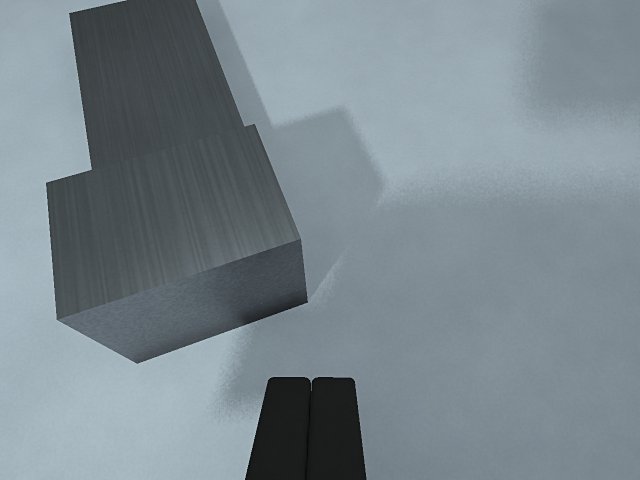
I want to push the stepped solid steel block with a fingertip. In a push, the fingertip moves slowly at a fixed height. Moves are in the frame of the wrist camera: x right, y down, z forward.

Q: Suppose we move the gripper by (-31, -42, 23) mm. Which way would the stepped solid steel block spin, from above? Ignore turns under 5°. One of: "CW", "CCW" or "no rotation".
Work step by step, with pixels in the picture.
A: The push goes from (311, 396) to (209, 228).
In the picture, it goes mostly up.
The center of mass is at (174, 163).
The push's line passes through the center of mass.
Pushing up, through the center of mass, slides it with almost no turn.
Answer: no rotation
